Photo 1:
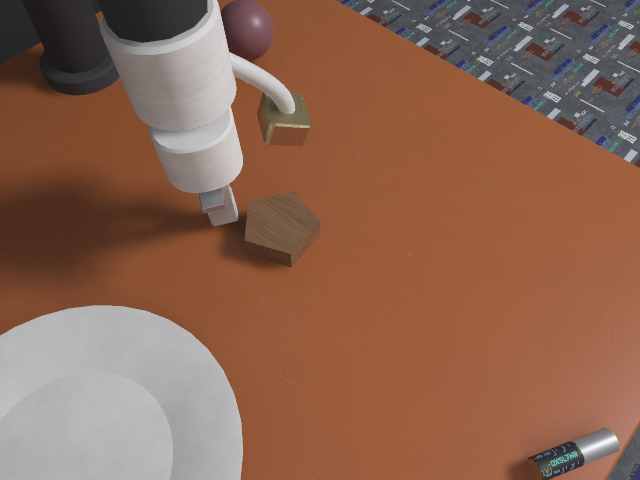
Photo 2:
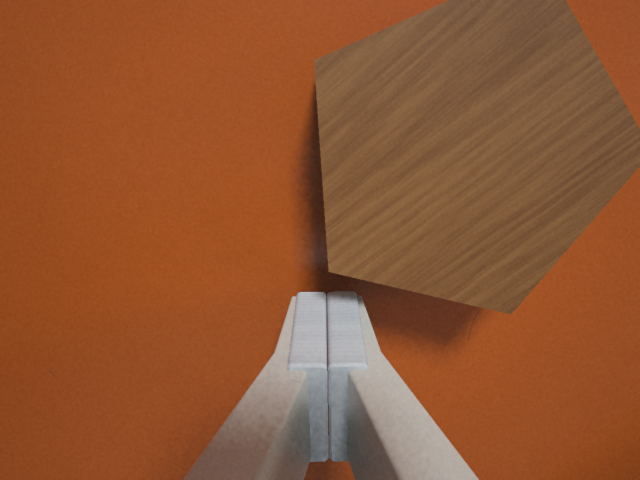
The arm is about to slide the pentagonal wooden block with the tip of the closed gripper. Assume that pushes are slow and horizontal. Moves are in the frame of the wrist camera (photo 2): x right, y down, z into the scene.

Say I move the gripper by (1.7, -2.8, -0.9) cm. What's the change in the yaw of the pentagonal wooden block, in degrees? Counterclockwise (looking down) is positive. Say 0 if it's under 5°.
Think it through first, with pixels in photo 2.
The push goes from (327, 332) to (395, 231).
In photo 2, it goes mostly up.
The center of mass is at (450, 158). Projected to the push's height, it's at (446, 157).
The push's line passes through the center of mass.
Pushing up, through the center of mass, slides it with almost no turn.
Answer: 0
